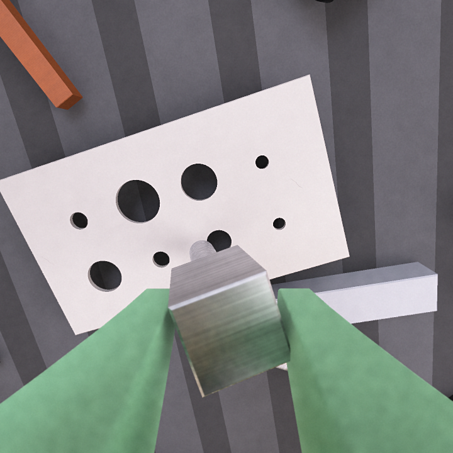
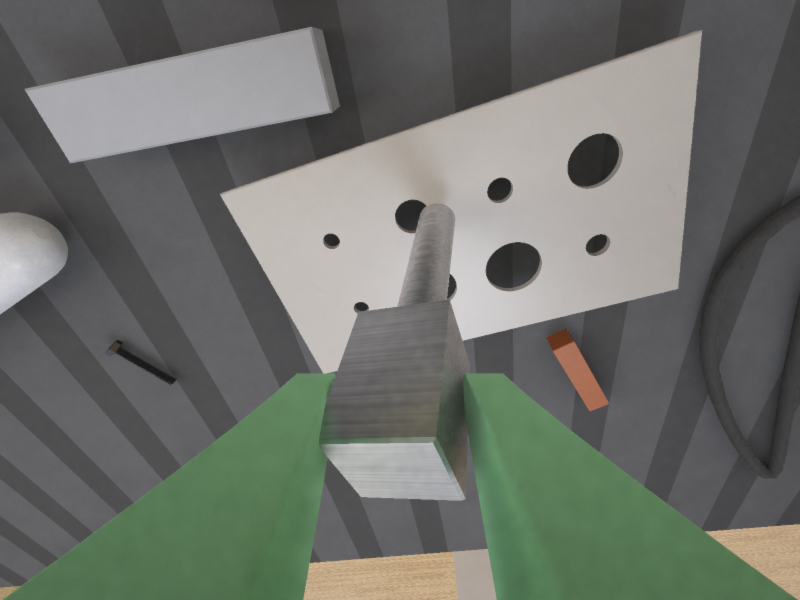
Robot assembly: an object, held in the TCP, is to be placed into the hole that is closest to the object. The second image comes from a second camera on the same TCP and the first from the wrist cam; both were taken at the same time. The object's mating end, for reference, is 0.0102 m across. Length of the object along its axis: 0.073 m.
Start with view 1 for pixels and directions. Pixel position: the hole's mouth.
(219, 242)
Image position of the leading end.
(201, 252)
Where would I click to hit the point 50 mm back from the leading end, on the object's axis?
(217, 292)
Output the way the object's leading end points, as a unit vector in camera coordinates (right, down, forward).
[-0.16, -0.12, 0.98]
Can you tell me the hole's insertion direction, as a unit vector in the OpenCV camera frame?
[0.00, -0.27, 0.96]
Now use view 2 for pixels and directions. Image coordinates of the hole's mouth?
(412, 216)
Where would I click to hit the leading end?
(437, 219)
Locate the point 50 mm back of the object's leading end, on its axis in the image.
(413, 352)
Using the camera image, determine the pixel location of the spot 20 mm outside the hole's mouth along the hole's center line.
(414, 244)
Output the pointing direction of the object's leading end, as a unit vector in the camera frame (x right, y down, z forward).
[0.16, -0.65, 0.74]
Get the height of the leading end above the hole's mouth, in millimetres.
7.6 mm
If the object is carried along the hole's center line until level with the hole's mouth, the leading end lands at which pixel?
(435, 210)
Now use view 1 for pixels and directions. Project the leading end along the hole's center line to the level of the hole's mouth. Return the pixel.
(203, 246)
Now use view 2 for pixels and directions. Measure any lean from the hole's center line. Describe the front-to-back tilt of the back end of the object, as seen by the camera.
Leaning away from the camera
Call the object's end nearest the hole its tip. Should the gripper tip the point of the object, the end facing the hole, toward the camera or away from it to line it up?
Away from it
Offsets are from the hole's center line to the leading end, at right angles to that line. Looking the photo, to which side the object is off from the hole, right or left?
Right
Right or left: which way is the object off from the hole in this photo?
It's off to the right.
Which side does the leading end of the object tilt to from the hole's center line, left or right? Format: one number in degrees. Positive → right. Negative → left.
11
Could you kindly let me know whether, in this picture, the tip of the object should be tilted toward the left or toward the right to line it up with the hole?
The tip should be tilted toward the left.
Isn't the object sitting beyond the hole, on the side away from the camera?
No
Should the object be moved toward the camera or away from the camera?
away from the camera
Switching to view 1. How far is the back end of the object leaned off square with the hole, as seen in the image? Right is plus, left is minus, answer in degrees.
8°
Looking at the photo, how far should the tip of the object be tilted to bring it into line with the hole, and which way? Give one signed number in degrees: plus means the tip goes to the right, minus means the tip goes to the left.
8°
